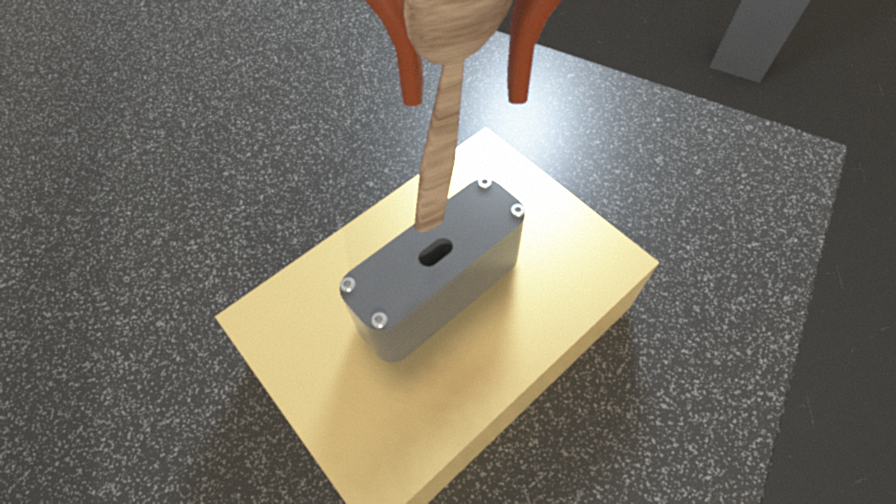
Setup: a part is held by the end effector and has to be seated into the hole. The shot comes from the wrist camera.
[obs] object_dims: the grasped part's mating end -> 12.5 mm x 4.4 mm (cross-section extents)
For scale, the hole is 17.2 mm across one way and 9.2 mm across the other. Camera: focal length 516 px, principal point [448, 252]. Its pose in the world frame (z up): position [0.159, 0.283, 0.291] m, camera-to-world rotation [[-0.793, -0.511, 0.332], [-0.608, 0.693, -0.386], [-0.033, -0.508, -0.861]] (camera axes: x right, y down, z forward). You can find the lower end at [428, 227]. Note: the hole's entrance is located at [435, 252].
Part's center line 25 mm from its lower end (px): [432, 196]
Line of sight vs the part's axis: 27°
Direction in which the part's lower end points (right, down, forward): [-0.10, 0.40, 0.91]
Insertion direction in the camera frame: [0.03, 0.51, 0.86]
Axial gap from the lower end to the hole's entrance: 19 mm
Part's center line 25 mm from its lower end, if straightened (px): [423, 189]
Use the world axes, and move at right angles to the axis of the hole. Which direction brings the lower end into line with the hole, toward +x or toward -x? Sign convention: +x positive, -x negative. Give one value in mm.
-2
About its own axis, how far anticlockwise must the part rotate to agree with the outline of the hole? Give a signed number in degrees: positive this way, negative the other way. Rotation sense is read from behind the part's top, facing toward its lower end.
15
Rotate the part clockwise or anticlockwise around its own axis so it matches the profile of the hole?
Anticlockwise
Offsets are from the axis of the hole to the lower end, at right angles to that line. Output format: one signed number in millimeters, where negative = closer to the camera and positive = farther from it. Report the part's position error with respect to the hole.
1
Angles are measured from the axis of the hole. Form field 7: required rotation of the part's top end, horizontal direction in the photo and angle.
Left, 7°
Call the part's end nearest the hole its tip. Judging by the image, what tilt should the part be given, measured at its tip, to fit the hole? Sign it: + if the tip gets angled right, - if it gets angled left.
7°
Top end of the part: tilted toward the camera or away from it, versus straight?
Toward
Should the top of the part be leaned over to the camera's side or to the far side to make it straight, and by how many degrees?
To the far side, 8 degrees.
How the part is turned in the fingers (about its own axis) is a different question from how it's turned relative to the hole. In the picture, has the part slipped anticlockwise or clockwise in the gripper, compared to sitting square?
anticlockwise
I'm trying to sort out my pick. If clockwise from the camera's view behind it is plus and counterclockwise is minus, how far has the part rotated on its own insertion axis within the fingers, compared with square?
-27°
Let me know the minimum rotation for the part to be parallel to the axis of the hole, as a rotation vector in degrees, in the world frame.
[1, 10, 0]
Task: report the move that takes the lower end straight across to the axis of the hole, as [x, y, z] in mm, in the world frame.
[-2.0, -0.9, 0.0]
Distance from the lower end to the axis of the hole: 2 mm
